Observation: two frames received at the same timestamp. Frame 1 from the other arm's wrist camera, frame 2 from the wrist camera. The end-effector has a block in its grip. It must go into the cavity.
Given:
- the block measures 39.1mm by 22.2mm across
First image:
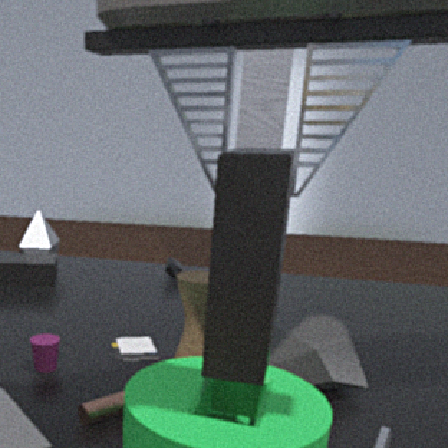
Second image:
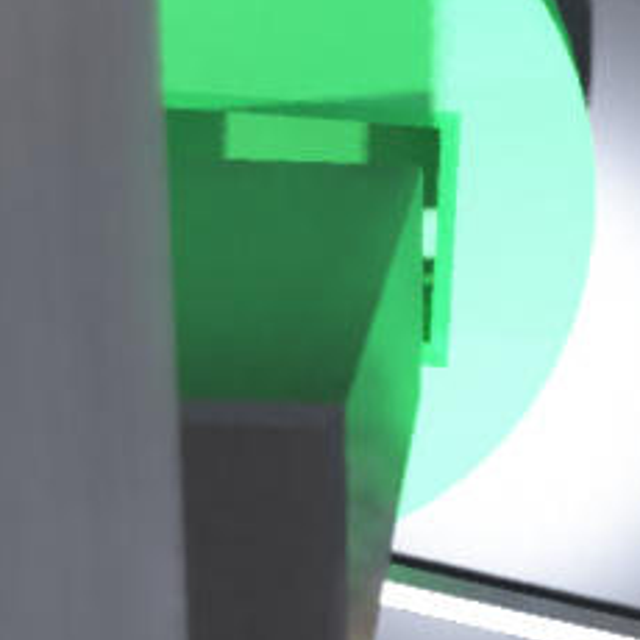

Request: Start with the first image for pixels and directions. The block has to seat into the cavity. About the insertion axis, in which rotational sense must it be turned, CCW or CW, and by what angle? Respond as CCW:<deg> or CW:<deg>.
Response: CW:2.3
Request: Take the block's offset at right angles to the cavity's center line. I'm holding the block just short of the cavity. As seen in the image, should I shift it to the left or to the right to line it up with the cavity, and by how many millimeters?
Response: To the left, 1.2 mm
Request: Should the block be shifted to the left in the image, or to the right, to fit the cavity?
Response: It should be shifted to the left.
